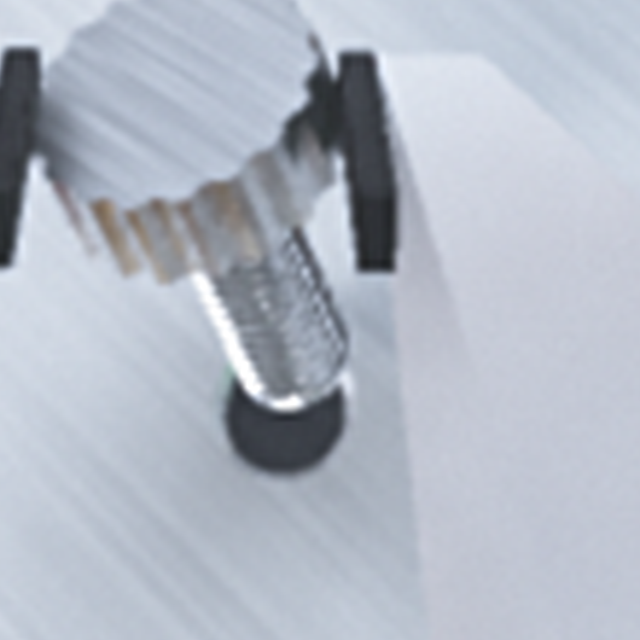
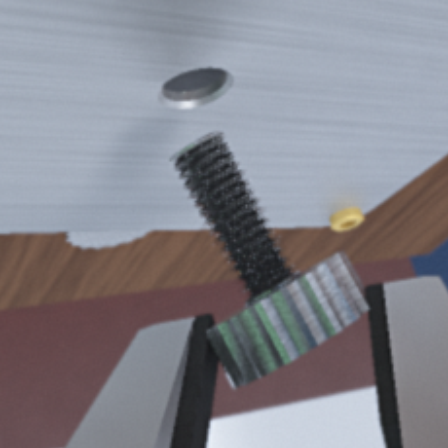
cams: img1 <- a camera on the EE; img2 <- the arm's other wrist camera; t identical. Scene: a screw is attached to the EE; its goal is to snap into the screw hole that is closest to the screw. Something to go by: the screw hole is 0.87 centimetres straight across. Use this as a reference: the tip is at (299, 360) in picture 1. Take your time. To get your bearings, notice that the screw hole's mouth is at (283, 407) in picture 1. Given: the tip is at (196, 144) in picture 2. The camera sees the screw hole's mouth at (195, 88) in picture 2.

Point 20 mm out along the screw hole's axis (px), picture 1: (249, 298)
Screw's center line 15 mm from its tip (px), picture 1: (230, 213)
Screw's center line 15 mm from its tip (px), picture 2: (254, 253)
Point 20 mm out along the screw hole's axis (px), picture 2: (233, 234)
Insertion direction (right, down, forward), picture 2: [-0.26, -0.80, 0.54]
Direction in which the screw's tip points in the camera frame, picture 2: [-0.49, -0.84, 0.24]
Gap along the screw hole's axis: 7 mm
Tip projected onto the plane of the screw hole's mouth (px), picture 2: (183, 95)
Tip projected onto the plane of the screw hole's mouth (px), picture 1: (310, 398)
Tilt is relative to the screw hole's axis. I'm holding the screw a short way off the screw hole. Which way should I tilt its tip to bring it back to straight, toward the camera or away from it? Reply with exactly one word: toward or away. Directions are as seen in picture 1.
away
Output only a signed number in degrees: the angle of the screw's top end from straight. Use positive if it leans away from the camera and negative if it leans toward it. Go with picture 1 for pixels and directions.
21
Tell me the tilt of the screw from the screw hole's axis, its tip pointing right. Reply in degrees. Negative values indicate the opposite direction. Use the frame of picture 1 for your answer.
6
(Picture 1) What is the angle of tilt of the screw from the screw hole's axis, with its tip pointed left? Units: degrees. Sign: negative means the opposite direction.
-6
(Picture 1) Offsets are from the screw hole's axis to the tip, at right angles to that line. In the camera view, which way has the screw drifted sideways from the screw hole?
To the right
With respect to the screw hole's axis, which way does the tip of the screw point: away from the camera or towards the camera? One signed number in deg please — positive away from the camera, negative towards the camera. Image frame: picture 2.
-17
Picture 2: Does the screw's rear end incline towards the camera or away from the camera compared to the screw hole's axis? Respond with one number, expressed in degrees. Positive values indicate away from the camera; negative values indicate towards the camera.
17
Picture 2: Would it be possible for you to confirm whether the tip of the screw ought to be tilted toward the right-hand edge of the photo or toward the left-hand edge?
It ought to be tilted toward the right-hand edge.
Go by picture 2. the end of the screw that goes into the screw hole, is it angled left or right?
left
